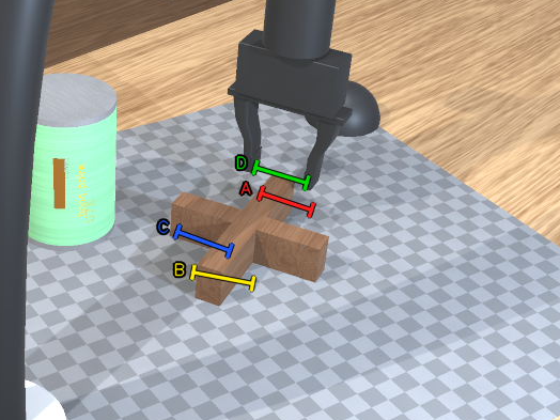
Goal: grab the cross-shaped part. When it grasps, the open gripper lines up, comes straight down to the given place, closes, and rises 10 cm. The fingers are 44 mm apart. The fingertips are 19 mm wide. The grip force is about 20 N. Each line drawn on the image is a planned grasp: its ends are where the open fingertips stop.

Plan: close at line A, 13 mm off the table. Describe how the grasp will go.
It's held firmly, and lifts cleanly.
